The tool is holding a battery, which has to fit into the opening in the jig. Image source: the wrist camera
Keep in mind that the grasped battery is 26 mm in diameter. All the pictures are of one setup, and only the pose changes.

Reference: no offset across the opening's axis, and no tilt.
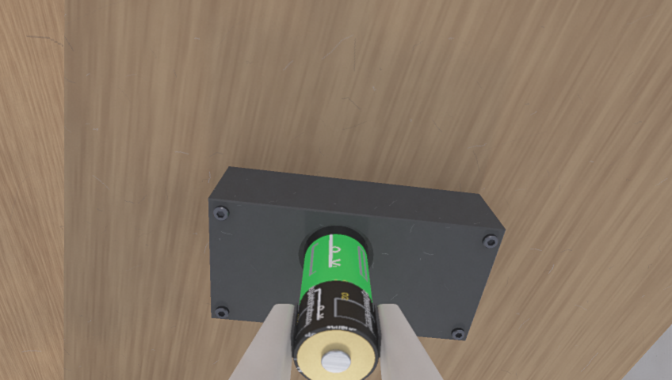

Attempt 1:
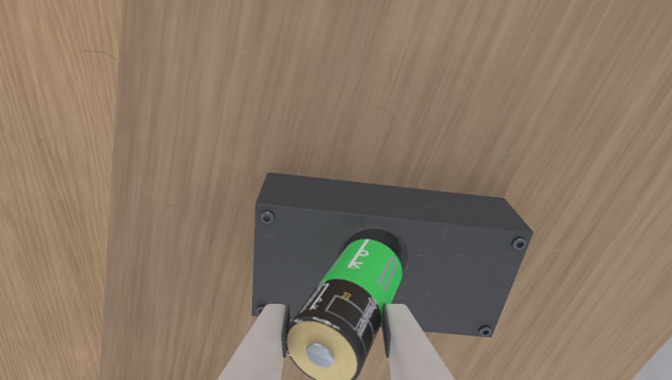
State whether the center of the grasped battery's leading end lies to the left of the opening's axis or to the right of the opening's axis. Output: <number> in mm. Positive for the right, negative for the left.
-1

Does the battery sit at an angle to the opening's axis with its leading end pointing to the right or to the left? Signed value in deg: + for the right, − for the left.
+22

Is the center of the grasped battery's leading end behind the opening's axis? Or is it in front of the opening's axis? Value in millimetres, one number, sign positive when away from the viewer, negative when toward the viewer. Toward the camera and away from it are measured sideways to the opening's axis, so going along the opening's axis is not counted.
-5
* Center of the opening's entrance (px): x=372, y=257
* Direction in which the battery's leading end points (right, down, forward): [0.39, -0.36, 0.85]

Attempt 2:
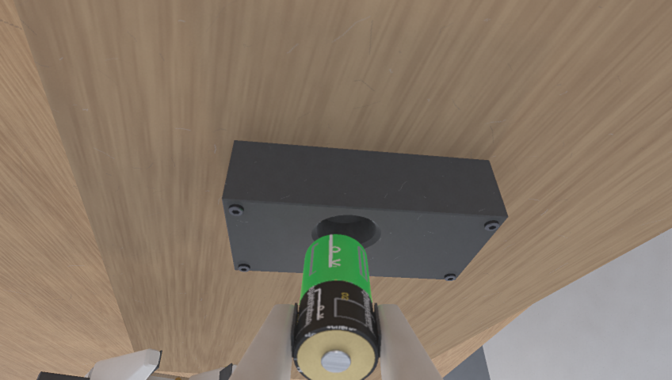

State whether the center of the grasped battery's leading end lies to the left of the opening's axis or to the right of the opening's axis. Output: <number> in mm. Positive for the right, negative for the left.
-5

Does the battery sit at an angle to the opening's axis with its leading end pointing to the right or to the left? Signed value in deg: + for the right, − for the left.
0

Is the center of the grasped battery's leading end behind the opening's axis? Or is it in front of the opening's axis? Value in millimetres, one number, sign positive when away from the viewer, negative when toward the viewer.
-6
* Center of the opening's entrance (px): x=346, y=234
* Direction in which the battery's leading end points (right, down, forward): [0.00, -0.44, 0.90]

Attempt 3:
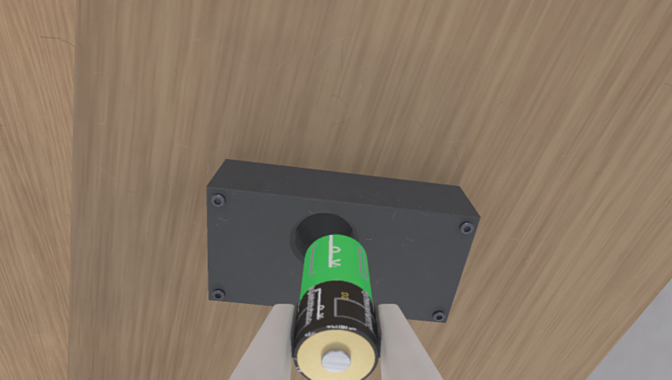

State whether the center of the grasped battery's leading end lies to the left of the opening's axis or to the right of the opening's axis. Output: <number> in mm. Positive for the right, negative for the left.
+5

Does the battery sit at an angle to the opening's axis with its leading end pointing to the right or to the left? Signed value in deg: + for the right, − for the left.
0

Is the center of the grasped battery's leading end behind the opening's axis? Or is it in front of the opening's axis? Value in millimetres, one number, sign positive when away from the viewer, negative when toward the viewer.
-2
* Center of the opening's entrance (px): x=324, y=241
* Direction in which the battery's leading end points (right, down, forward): [0.00, -0.43, 0.90]

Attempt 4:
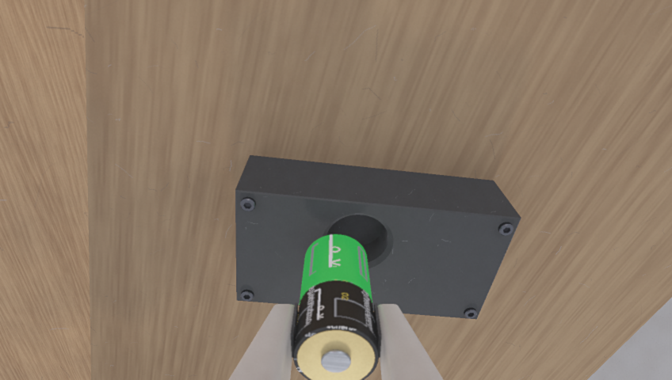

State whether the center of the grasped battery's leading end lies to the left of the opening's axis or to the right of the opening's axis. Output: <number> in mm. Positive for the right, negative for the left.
-10

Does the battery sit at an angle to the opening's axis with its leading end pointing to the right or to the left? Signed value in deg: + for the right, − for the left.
0
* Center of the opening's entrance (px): x=357, y=243
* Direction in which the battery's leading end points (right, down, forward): [0.00, -0.44, 0.90]

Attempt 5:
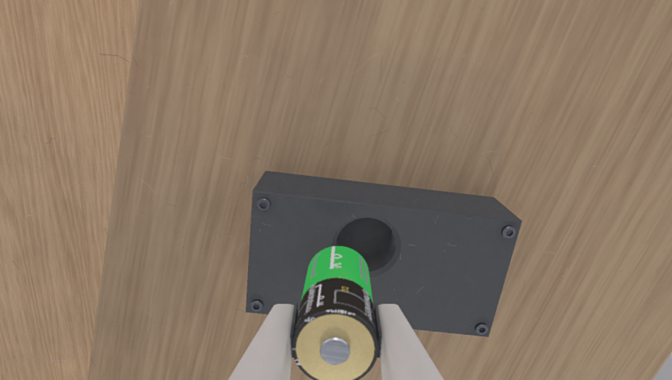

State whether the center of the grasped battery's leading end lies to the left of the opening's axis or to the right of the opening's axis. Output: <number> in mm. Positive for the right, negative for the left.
-13

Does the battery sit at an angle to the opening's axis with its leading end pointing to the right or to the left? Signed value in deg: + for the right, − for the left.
+1

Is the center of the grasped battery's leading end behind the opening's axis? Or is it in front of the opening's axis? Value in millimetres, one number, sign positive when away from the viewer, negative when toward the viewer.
+3
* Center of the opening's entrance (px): x=366, y=247
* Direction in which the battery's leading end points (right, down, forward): [0.02, -0.24, 0.97]

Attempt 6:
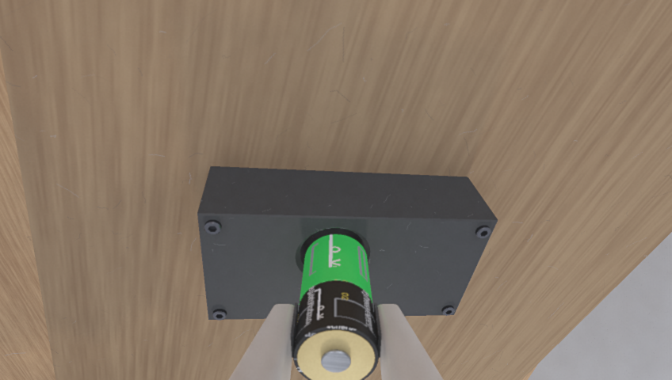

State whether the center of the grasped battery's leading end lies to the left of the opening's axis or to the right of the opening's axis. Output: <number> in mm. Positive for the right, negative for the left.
+1

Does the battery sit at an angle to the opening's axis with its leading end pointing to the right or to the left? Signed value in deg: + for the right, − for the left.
+5

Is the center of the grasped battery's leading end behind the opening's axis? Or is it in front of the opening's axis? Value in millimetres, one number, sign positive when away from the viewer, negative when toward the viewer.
0
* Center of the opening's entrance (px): x=333, y=256
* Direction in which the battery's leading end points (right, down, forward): [0.00, -0.44, 0.90]

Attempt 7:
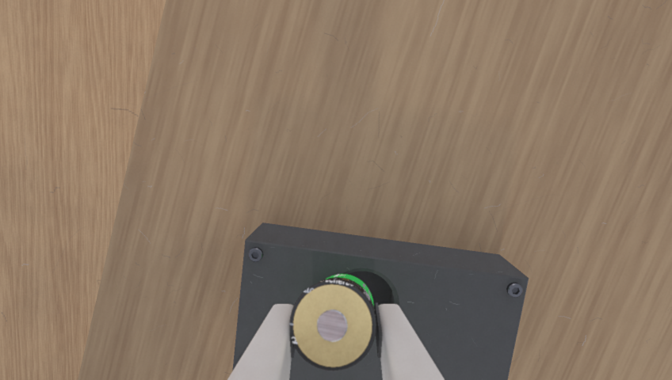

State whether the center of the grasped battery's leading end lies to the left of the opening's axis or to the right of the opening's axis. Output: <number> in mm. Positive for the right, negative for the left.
-8

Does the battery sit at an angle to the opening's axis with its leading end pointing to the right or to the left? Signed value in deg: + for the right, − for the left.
+2

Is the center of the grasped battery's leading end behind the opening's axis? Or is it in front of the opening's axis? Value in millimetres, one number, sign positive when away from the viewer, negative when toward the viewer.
-1
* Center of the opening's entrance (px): x=362, y=303
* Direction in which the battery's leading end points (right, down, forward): [0.08, 0.17, 0.98]
